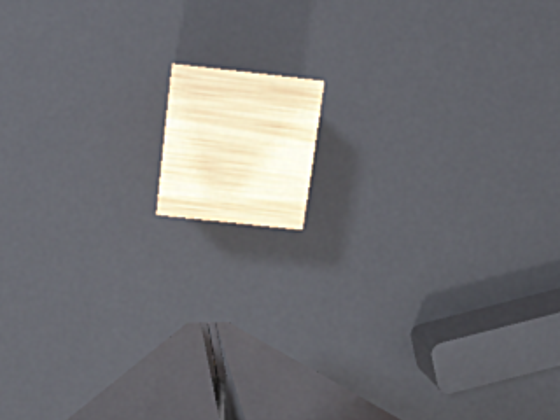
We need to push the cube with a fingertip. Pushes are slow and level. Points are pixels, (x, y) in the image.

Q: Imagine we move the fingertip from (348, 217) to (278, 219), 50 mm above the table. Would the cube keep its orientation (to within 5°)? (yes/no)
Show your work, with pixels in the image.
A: In the image, it goes mostly left.
The center of mass is at (230, 144). Projected to the push's height, it's at (237, 147).
The push's line passes below the center of mass.
Pushing left, below the center of mass, turns it clockwise.
Answer: no
